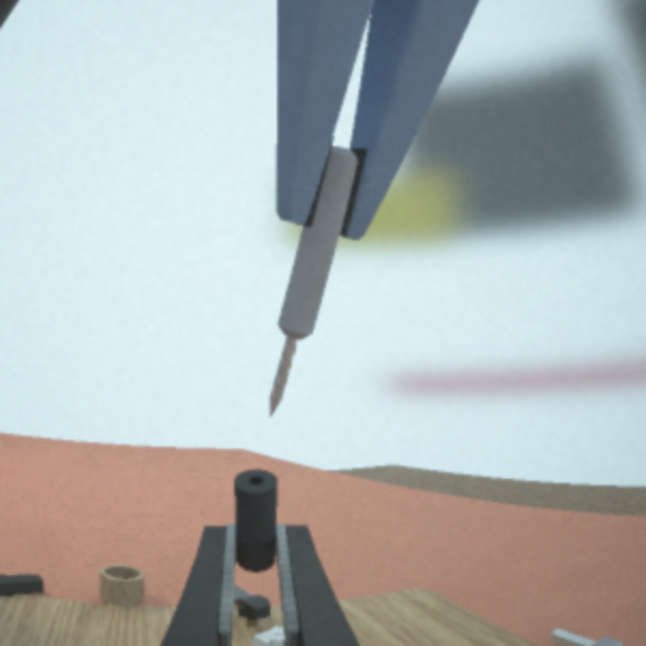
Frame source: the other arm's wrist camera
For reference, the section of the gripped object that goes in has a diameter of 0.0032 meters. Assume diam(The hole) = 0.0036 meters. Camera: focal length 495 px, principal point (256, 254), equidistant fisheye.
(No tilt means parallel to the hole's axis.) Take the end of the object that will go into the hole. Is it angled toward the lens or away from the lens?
Toward the lens
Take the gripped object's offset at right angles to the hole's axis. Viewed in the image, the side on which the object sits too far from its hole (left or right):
Right
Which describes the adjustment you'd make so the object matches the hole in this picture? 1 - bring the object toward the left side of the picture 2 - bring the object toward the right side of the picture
1
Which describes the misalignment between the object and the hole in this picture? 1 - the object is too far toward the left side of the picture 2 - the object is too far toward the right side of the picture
2
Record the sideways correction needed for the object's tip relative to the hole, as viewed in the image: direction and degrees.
Right, 14°
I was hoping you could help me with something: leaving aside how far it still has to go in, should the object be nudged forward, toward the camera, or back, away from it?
forward
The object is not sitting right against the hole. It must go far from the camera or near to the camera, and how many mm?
Near to the camera, by 14.8 mm.
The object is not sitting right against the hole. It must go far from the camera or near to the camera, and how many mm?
Near to the camera, by 14.8 mm.
